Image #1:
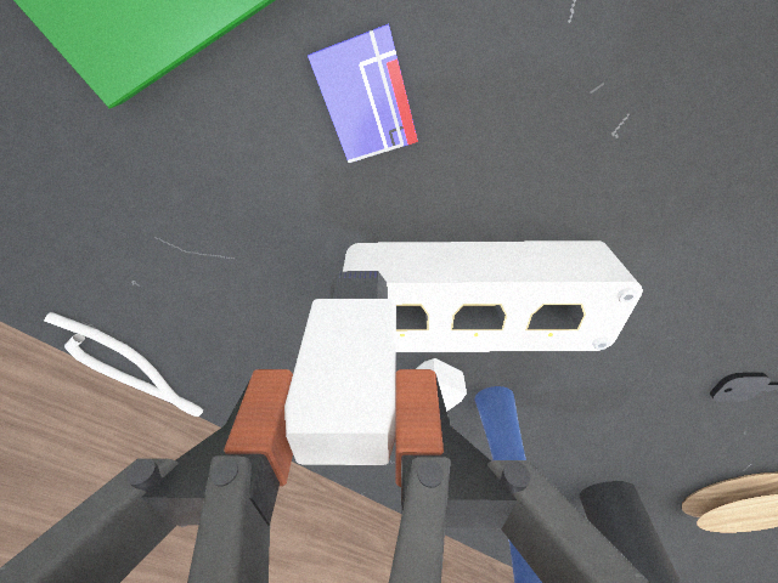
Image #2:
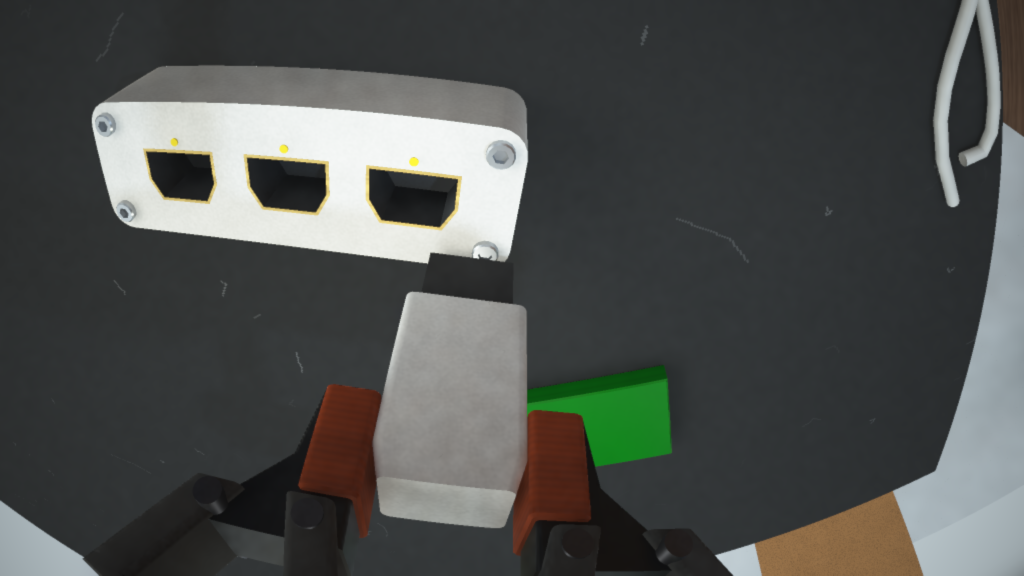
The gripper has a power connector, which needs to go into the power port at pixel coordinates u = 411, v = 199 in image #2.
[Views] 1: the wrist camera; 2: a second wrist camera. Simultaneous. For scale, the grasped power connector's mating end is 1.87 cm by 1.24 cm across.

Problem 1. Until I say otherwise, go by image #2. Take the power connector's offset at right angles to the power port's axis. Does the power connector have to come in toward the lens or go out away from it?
in
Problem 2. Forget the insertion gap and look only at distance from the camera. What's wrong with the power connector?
Too far from the camera.
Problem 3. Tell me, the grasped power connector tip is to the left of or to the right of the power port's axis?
right
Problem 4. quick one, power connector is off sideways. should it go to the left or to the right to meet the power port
to the left
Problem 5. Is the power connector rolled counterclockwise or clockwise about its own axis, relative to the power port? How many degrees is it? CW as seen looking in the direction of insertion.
0°
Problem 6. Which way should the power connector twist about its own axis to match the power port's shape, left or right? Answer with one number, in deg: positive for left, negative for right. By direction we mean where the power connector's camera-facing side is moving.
0
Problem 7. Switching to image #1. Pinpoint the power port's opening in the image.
[402, 318]
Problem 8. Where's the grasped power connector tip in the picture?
[359, 285]
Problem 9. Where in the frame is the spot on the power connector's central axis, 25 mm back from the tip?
[353, 340]
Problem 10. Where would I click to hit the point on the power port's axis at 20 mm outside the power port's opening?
[403, 360]
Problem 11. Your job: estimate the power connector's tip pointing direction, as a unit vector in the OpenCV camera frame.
[0.01, -0.64, 0.77]
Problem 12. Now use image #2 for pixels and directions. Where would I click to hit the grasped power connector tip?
[469, 278]
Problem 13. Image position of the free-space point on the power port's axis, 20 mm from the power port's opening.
[393, 254]
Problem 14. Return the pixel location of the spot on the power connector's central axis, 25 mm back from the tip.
[459, 358]
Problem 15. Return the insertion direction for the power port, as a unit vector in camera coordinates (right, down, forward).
[0.01, -0.64, 0.77]
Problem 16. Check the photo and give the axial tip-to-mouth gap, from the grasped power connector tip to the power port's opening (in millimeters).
2 mm
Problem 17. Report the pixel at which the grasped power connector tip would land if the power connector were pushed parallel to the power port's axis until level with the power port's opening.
[469, 272]
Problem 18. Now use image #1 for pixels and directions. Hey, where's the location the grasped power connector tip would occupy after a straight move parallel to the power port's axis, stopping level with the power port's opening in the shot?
[360, 281]
